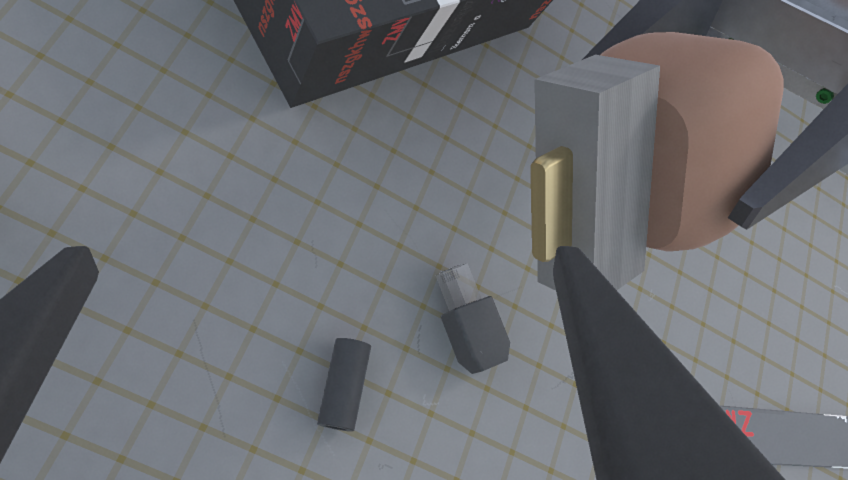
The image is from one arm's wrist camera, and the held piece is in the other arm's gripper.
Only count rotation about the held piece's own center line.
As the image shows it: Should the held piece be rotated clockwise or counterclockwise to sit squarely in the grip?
Clockwise
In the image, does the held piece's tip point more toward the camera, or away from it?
Toward
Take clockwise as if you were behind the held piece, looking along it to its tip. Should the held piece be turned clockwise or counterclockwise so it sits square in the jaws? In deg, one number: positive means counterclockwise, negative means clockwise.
+22
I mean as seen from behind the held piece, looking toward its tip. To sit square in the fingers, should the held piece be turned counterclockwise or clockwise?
Counterclockwise
